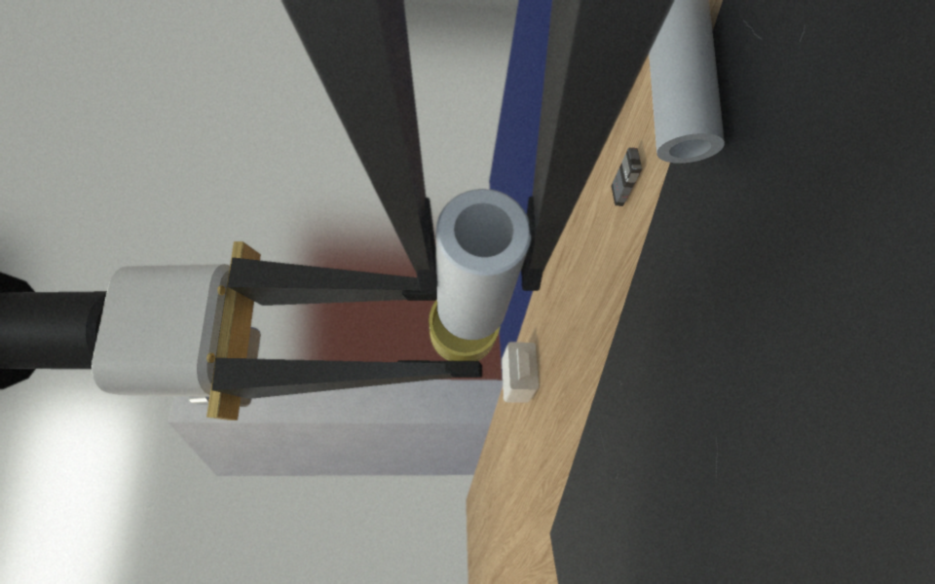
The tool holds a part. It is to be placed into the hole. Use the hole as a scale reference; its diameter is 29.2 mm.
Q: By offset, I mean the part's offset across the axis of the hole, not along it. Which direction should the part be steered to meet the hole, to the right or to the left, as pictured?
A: It should be steered to the left.
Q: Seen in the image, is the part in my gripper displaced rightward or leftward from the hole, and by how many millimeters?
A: Rightward, 2.1 mm
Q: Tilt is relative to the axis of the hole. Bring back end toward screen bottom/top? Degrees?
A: Toward screen bottom, 3°
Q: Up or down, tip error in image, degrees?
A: Down 3°
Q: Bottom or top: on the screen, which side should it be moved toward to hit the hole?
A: bottom
